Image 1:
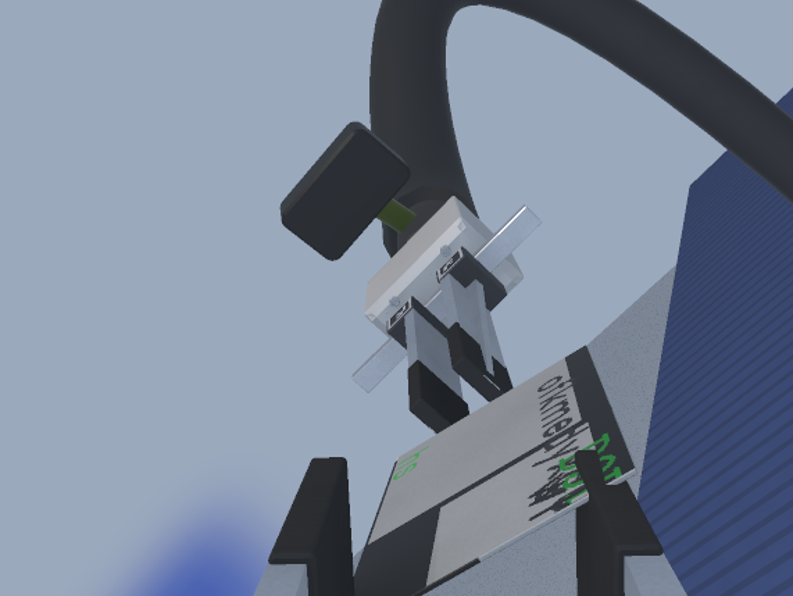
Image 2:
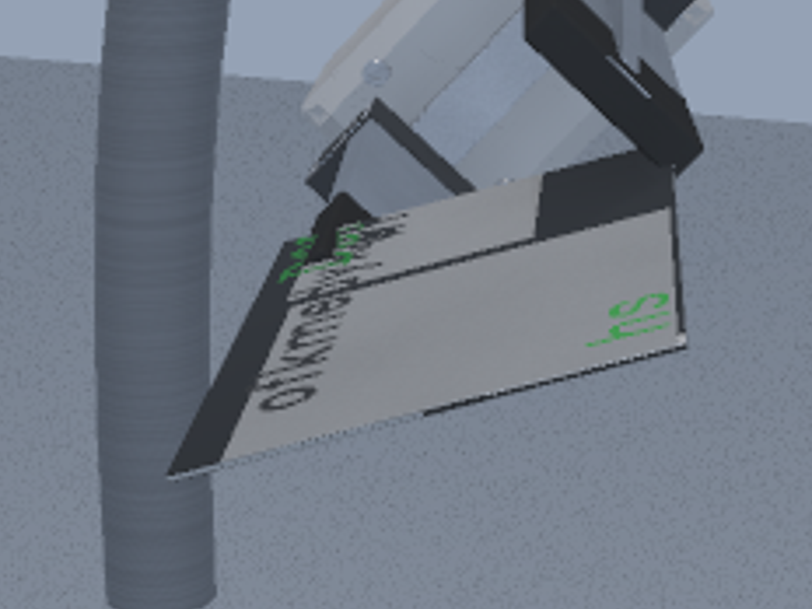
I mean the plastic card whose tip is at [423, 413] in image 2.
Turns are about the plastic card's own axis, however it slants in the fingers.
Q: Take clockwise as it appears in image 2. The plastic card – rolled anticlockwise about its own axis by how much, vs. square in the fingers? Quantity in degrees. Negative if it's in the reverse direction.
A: -31
